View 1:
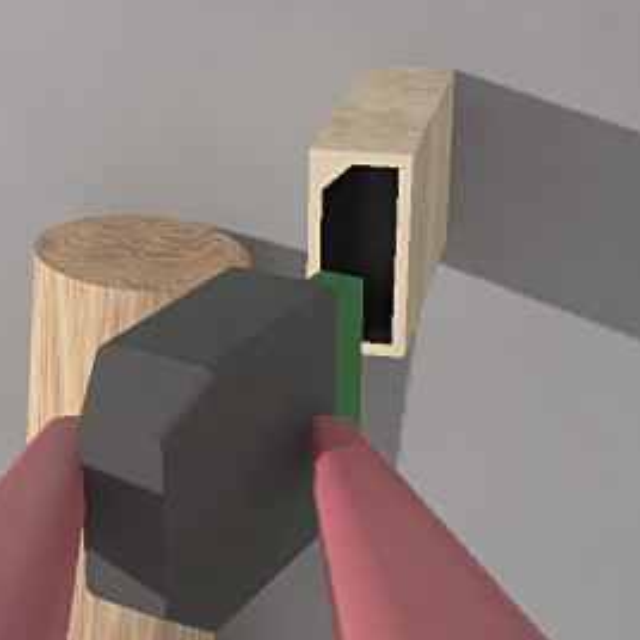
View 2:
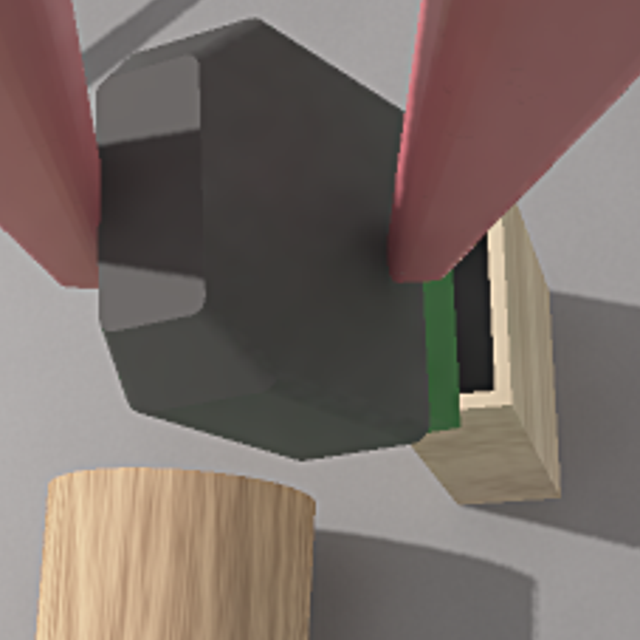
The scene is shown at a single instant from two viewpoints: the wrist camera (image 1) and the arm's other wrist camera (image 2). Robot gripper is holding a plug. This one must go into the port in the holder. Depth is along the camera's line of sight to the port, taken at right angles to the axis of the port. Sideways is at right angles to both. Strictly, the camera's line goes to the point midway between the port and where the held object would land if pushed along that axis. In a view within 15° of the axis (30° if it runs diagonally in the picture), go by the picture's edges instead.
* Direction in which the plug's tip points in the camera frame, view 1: [0.53, -0.34, 0.78]
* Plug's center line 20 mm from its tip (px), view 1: (231, 435)
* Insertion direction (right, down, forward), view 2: [0.28, 0.21, 0.94]
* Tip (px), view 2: (410, 314)
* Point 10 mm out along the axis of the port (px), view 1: (342, 284)
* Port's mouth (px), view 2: (443, 283)
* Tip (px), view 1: (327, 362)
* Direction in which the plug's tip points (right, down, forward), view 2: [0.56, 0.15, 0.81]
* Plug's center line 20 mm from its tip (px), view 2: (289, 258)
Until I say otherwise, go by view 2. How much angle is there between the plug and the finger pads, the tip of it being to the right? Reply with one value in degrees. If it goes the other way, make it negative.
32
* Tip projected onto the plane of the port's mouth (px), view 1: (349, 313)
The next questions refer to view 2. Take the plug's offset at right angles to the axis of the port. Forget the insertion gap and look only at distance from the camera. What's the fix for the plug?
Move it away from the camera.
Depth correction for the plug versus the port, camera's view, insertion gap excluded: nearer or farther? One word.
farther
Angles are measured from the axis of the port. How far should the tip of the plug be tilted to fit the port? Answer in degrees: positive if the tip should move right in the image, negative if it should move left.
-17°
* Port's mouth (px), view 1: (357, 255)
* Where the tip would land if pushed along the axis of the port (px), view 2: (438, 359)
